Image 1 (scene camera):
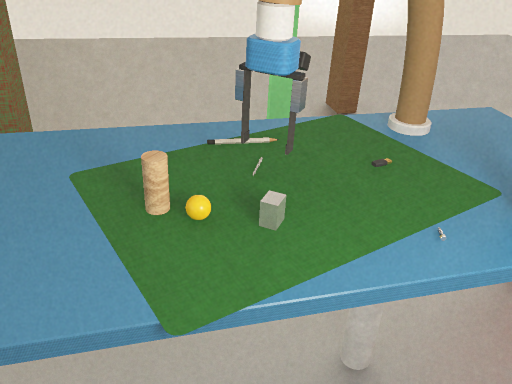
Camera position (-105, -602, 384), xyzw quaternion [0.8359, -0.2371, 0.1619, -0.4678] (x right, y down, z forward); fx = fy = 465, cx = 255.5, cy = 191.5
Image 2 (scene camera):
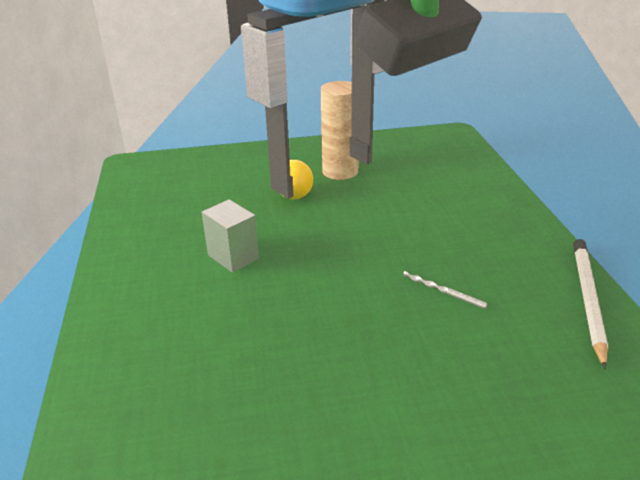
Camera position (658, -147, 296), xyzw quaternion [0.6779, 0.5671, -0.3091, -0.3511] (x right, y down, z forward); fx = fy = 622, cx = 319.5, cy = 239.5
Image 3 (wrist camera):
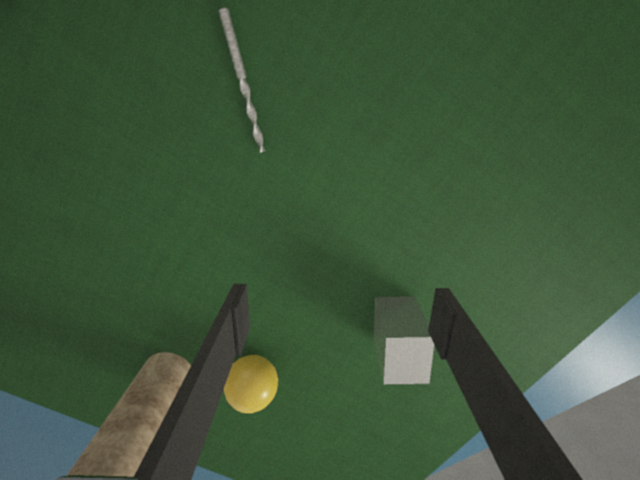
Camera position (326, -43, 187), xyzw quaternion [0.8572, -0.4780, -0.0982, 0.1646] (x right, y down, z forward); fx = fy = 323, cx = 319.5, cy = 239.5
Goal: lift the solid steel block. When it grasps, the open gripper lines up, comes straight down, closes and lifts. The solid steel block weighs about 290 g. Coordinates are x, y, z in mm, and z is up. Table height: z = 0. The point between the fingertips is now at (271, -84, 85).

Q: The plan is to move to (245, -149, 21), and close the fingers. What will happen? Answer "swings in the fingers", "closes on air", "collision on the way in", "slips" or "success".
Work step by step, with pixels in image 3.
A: Open fingertips: (345, 324) and (454, 326)
Their height above the table: 21 mm
Way in: clear.
The fingers overlap it by 21 mm from their tips.
Width at the pads: 26 mm
Once gripped, the pads press on it head-on.
Weight: about 290 g
Center of mass: (400, 337), 11 mm horizontally from the middle of where it's gripped
The pads can hold that.
Answer: success

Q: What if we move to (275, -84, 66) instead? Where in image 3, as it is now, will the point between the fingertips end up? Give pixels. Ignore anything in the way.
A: (344, 274)

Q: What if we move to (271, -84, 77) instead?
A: (338, 296)

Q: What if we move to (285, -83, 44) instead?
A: (350, 237)

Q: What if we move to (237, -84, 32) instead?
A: (302, 297)

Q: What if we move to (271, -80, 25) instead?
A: (328, 241)

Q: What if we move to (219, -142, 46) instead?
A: (371, 379)

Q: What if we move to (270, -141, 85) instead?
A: (455, 372)

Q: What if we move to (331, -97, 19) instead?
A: (419, 161)
